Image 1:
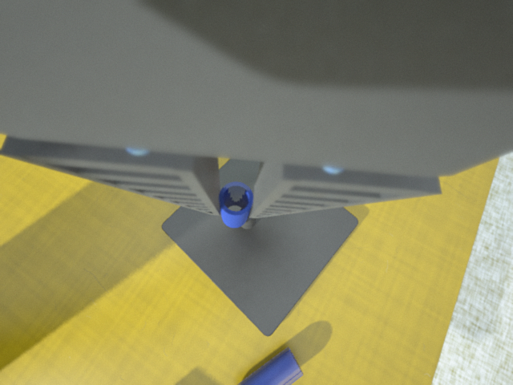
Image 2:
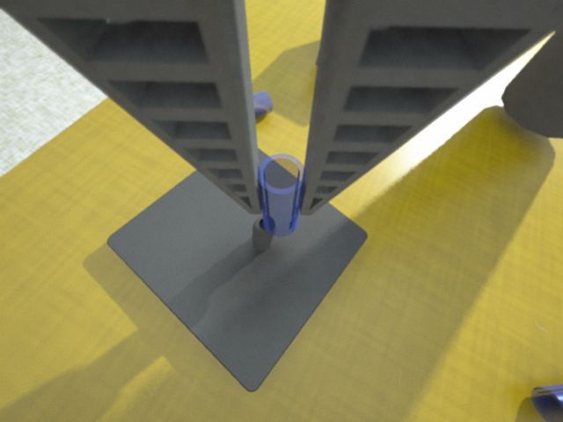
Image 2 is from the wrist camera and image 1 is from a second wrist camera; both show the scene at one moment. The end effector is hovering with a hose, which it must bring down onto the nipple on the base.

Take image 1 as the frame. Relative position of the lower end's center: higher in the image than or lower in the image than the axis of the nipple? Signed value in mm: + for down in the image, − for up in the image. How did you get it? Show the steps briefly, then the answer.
Lower end at (234, 215), nipple at (246, 213)
Gap along the axis ≈ 1.0 mm
Pushed straight on, it lands at (234, 215)
Its miss has a component of 1.6 px down in the image
Scale that way ≈ 1.43 px/mm
Offset = 1.6 / 1.43 = 1.1 mm
Answer: 1.1
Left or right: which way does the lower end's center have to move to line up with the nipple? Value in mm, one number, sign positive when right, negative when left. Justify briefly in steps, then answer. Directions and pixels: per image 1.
Lower end at (234, 215), nipple at (246, 213)
Gap along the axis ≈ 1.0 mm
Pushed straight on, it lands at (234, 215)
Its miss has a component of 11.4 px left
Scale that way ≈ 1.45 px/mm
Offset = 11.4 / 1.45 = 7.9 mm
Answer: 7.9
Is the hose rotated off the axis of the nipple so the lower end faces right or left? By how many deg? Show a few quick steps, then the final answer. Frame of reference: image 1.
Lower end at (234, 215)
30 mm back along its center line: (235, 204)
If it were straight, that would be at (230, 204)
The difference has a component of 5.5 px right
At about 1.78 px/mm, that's 5.5 / 1.78 = 3.1 mm
Its back end leans asin(3.1 / 30) = 6° that way, so its lower end points left
Answer: Left, 6°
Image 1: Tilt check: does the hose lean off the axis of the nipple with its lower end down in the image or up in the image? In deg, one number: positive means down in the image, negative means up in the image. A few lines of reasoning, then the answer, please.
Lower end at (234, 215)
30 mm back along its center line: (235, 204)
If it were straight, that would be at (230, 204)
The difference has a component of 0.6 px down in the image
At about 1.73 px/mm, that's 0.6 / 1.73 = 0.3 mm
Its back end leans asin(0.3 / 30) = 1° that way, so its lower end points up in the image
Answer: -1
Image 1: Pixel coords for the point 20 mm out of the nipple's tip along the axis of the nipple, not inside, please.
(245, 206)
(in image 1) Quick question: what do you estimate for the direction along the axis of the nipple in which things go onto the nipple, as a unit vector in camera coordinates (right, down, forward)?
[0.00, 0.31, 0.95]
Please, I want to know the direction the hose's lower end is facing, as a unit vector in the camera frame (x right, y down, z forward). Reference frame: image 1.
[-0.11, 0.29, 0.95]
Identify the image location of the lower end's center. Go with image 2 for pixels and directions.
(280, 221)
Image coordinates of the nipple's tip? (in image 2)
(265, 223)
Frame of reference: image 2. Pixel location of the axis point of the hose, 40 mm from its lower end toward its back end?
(281, 179)
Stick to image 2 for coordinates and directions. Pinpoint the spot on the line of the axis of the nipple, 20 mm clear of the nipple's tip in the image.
(267, 206)
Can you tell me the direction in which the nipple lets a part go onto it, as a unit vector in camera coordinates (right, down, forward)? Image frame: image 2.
[-0.11, 0.43, 0.90]
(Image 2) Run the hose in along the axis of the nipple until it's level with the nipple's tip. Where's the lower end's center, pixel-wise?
(280, 221)
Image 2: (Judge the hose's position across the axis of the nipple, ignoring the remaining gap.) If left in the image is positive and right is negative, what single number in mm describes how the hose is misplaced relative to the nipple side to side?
-7.4 mm
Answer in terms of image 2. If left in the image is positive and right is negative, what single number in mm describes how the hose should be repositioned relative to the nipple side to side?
+7.4 mm
